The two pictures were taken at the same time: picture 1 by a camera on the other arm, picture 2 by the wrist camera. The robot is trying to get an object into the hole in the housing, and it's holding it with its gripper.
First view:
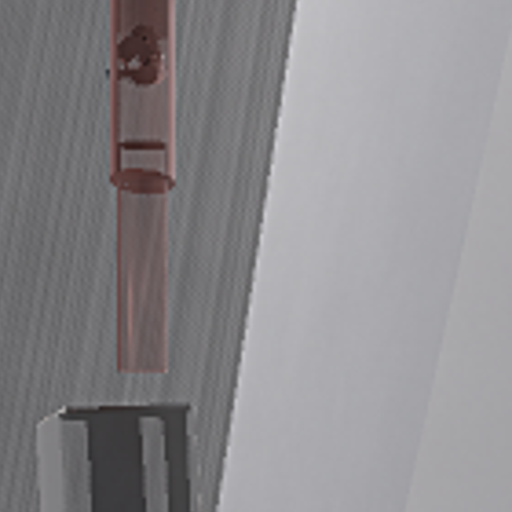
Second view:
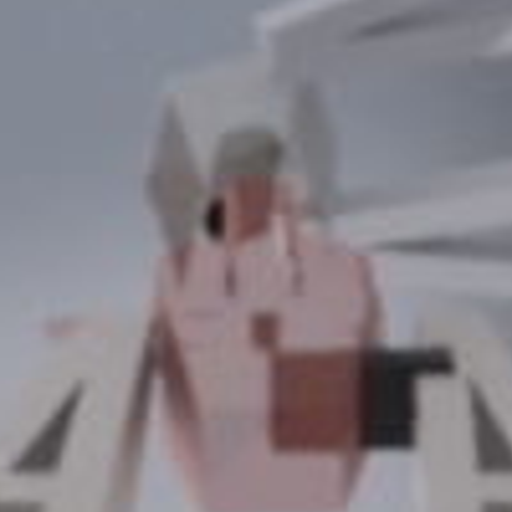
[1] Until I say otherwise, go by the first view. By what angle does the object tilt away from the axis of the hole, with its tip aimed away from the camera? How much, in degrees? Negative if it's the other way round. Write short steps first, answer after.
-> Tip at (142, 372)
20 mm back along its center line: (142, 127)
If it were straight, that would be at (128, 131)
The difference has a component of 3.9 px toward the camera
At about 2.86 px/mm, that's 3.9 / 2.86 = 1.4 mm
Its back end leans asin(1.4 / 20) = 4° that way, so its tip points away from the camera
=> 4
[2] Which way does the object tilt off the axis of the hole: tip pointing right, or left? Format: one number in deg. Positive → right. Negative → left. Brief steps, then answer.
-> Tip at (142, 372)
20 mm back along its center line: (142, 127)
If it were straight, that would be at (128, 131)
The difference has a component of 14.7 px right
At about 12.21 px/mm, that's 14.7 / 12.21 = 1.2 mm
Its back end leans asin(1.2 / 20) = 3° that way, so its tip points left
=> -3
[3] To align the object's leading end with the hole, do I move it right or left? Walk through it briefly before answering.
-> Tip at (142, 372), hole at (113, 412)
Gap along the axis ≈ 2.9 mm
Pushed straight in, it lands at (144, 408)
Its miss has a component of 31.8 px right
Scale that way ≈ 12.19 px/mm
Offset = 31.8 / 12.19 = 2.6 mm
=> Left
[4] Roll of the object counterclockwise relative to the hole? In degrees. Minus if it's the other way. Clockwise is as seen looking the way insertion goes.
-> -17
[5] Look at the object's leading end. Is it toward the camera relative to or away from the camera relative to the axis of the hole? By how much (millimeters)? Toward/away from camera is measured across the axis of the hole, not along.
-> 2.2 mm toward
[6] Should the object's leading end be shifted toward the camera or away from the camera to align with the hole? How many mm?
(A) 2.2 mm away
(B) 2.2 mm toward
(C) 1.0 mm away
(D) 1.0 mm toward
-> A
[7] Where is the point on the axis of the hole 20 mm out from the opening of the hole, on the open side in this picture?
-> (98, 173)
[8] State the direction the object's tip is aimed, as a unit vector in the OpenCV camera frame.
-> [0.00, 1.00, 0.01]
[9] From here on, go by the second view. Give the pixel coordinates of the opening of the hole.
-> (237, 219)
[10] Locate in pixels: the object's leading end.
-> (259, 200)
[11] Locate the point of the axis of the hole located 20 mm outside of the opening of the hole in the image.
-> (221, 325)
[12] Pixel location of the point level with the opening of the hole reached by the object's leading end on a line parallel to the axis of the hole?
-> (261, 186)
